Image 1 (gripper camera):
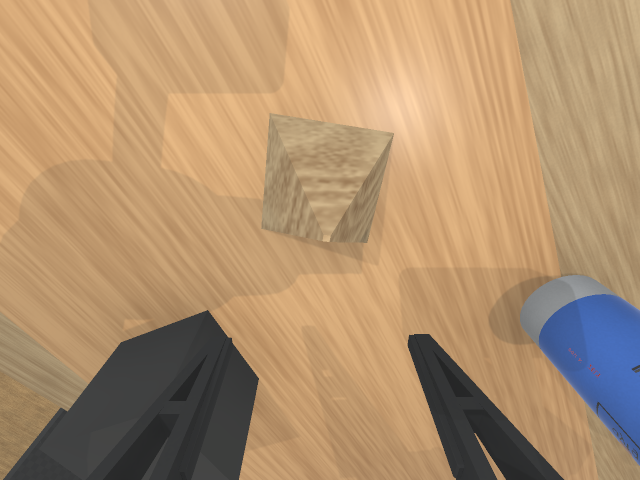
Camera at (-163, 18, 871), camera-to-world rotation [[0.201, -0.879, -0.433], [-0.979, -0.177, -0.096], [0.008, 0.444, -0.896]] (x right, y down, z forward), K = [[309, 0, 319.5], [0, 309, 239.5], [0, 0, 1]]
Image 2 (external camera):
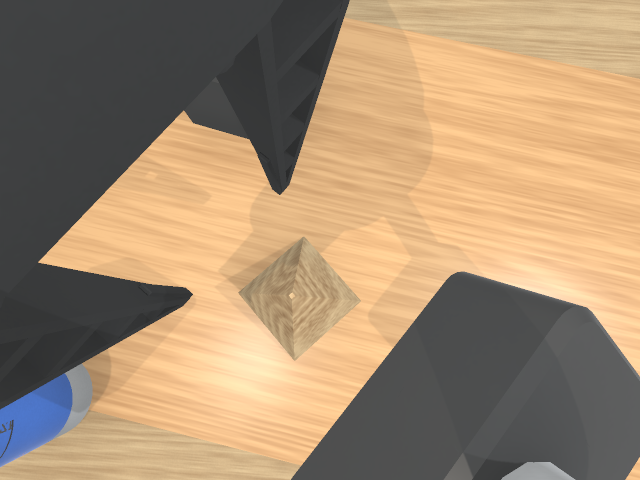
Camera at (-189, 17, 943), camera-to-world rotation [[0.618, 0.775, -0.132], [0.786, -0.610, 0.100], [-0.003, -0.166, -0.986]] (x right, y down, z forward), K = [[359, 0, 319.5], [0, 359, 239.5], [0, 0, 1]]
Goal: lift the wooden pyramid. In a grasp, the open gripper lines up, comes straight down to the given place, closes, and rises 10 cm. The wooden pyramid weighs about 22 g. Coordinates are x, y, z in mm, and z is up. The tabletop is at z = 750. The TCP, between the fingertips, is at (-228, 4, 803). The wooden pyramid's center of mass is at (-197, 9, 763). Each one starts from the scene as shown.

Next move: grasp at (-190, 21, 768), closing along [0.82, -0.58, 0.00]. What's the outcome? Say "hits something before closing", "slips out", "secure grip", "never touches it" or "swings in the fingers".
slips out

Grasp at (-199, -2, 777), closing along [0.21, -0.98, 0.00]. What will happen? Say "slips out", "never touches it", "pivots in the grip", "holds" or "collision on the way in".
holds

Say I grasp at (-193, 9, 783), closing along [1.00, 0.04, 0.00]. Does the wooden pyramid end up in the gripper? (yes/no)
yes
